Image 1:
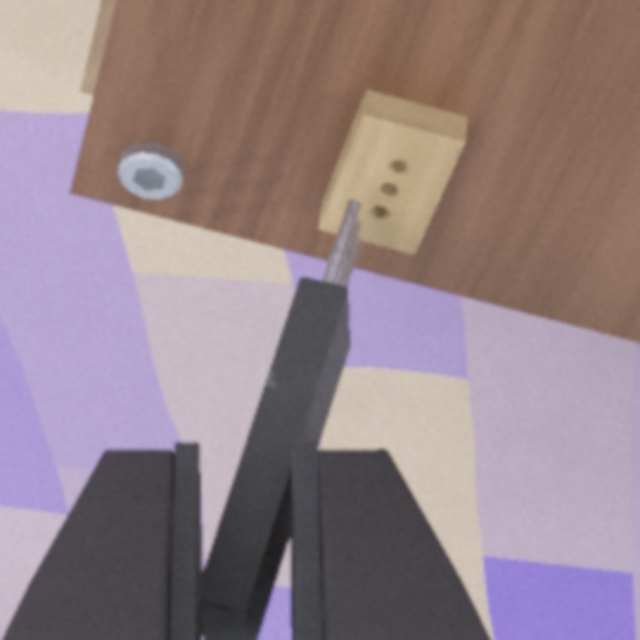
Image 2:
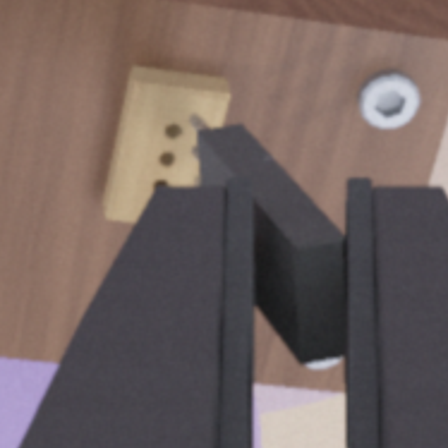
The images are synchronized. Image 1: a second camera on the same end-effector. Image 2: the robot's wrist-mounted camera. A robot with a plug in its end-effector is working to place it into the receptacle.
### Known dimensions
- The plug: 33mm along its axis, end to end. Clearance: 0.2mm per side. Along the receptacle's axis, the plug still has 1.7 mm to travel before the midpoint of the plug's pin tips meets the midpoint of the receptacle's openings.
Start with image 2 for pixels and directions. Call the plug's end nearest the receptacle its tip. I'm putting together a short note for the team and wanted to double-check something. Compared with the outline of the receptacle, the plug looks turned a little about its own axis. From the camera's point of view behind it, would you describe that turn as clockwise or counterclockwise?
Counterclockwise

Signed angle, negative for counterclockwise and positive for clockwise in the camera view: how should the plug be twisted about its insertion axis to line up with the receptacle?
14°

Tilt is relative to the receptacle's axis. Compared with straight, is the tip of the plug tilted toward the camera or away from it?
The tip is tilted 11° away from the camera.

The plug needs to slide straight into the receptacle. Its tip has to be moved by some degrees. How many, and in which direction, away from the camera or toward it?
11 degrees, toward the camera.

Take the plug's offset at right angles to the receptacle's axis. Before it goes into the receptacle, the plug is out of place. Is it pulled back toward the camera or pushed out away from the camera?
Pulled back

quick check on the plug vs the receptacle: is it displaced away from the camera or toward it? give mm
toward the camera, 1.4 mm

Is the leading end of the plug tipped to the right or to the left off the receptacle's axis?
left

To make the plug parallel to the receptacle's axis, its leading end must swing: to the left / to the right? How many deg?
11° right
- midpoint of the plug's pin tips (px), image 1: (355, 221)
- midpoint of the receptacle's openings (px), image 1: (389, 190)
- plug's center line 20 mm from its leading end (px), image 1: (276, 464)
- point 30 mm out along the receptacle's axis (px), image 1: (340, 529)
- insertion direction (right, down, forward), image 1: [0.14, -0.82, 0.55]
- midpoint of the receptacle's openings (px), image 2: (167, 159)
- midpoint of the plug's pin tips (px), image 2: (197, 150)
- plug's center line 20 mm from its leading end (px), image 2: (269, 236)
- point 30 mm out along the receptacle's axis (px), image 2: (209, 387)
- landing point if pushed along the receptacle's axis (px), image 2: (195, 139)
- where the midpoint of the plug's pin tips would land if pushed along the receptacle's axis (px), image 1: (357, 203)

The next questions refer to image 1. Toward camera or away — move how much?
1.8 mm toward the camera.

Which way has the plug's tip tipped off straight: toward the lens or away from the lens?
Toward the lens, by 13°.

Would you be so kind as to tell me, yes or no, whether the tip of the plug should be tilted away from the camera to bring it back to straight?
Yes
